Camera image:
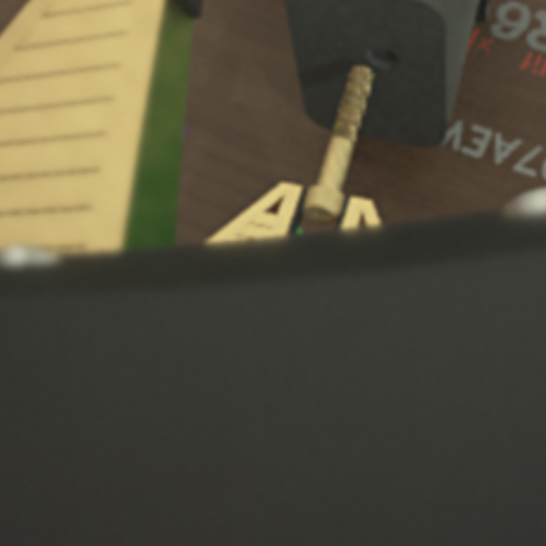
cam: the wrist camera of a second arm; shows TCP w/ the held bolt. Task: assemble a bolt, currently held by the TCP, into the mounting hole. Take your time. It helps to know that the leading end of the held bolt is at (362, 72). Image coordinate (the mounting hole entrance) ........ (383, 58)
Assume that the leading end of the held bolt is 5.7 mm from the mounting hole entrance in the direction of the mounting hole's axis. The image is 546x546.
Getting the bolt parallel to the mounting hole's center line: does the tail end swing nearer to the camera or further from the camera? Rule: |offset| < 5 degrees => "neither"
neither
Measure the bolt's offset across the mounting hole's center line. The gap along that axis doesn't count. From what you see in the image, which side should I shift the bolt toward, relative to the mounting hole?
The right
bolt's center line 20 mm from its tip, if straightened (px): (342, 137)
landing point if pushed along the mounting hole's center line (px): (367, 55)
